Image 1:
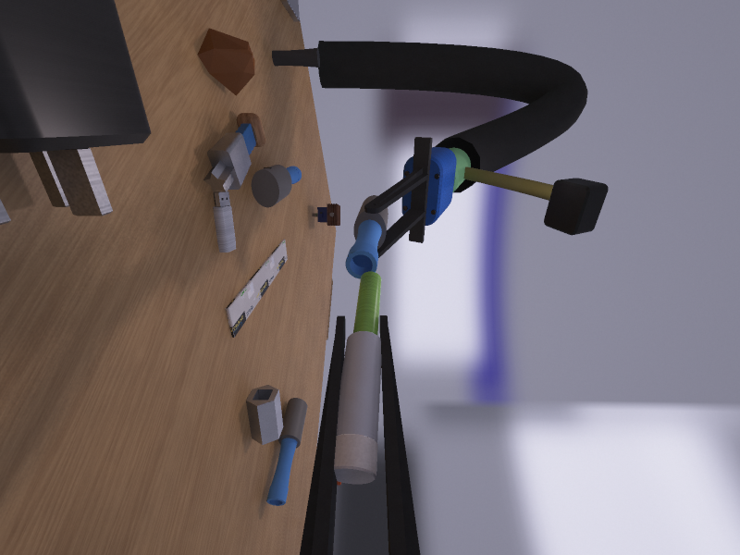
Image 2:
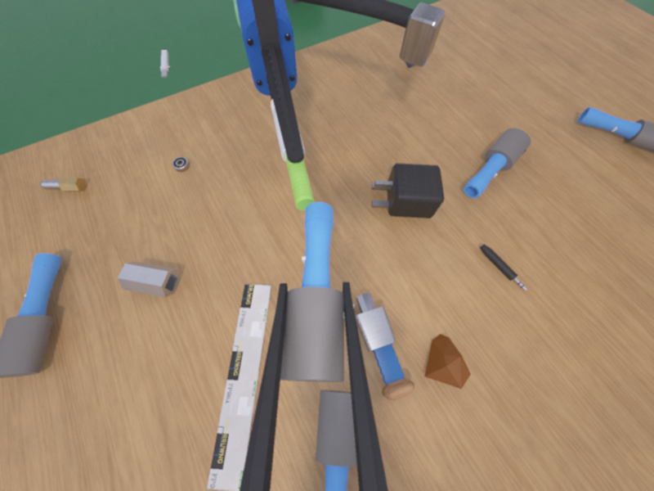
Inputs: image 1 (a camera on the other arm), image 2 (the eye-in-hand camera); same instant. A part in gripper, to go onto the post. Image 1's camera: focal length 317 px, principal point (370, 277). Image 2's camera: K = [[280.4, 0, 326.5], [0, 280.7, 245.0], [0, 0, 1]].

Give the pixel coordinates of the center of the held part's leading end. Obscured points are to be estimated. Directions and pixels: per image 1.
(361, 265)
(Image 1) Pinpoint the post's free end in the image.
(370, 279)
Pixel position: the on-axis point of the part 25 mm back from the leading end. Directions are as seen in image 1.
(365, 247)
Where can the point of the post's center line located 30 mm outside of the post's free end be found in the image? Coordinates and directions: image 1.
(374, 247)
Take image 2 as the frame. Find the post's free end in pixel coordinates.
(305, 204)
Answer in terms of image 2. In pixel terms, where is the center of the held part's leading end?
(319, 210)
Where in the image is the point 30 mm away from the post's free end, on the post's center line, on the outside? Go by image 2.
(315, 246)
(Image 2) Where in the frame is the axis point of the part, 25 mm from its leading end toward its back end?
(317, 244)
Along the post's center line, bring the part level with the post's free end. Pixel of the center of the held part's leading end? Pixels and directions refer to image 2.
(318, 207)
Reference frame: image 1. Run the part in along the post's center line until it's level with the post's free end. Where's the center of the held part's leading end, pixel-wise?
(360, 267)
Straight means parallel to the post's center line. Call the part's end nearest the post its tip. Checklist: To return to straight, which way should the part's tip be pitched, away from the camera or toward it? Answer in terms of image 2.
The tip should be pitched 2° toward the camera.
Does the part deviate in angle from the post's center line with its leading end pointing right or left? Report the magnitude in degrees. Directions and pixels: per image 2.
14° right
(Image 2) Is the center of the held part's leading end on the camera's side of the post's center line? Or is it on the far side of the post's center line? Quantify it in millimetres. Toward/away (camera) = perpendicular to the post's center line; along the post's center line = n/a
6 mm to the far side
